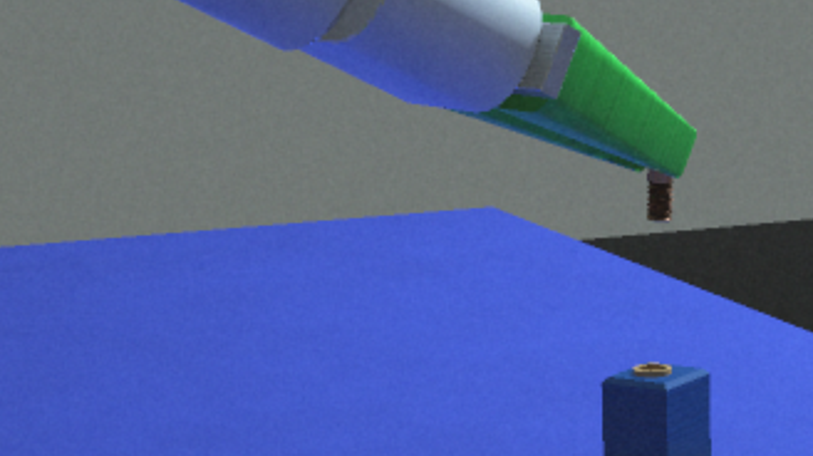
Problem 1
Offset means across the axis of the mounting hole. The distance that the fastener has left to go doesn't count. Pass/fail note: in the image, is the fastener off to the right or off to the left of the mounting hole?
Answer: Off to the right
